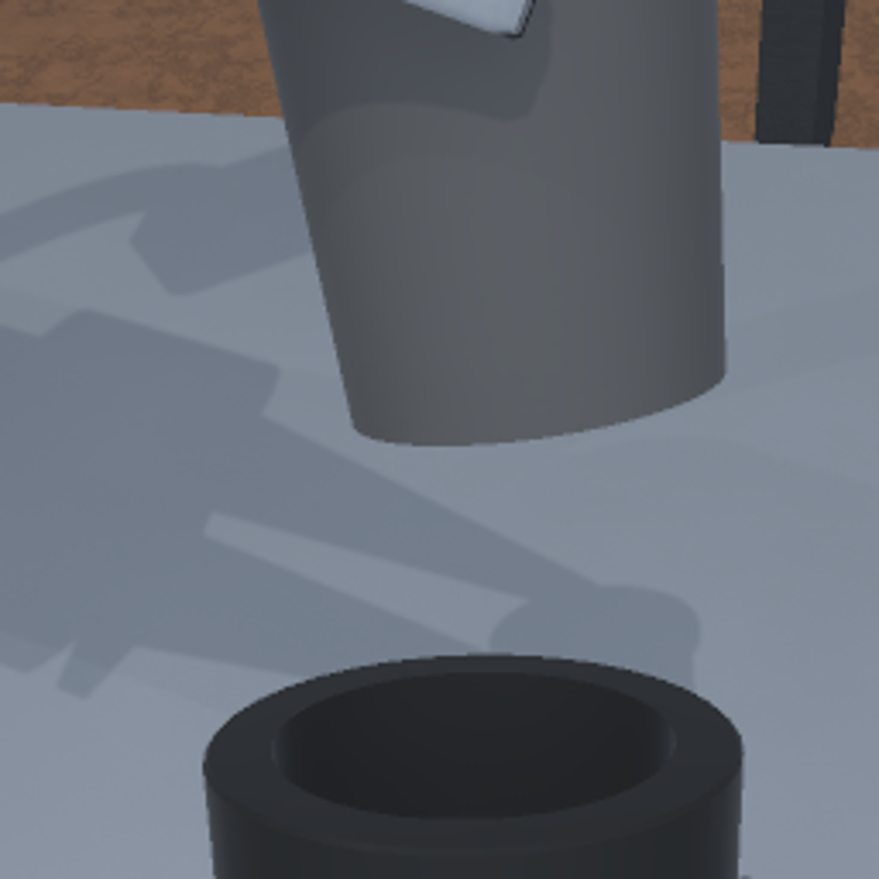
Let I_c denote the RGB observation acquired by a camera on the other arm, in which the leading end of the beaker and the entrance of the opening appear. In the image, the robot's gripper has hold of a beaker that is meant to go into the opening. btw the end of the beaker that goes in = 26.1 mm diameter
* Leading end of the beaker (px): (536, 393)
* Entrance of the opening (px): (472, 738)
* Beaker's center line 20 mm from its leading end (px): (497, 76)
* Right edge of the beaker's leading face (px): (724, 366)
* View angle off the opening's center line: 69°
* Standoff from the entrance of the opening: 23.5 mm
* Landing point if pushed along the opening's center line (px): (539, 712)
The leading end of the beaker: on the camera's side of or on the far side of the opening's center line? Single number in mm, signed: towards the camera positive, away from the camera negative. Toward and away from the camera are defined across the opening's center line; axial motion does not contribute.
-5.1
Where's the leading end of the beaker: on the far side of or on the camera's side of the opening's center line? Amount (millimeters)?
Far side, 5.1 mm
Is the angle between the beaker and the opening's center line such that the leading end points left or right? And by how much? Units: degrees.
Right, 7°
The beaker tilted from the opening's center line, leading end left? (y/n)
No
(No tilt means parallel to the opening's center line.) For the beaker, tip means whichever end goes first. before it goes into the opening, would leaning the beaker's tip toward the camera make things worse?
no
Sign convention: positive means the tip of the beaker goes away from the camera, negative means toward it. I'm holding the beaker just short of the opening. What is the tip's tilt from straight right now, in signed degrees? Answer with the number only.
2
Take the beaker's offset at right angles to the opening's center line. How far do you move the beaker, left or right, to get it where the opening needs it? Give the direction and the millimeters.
5.0 mm left
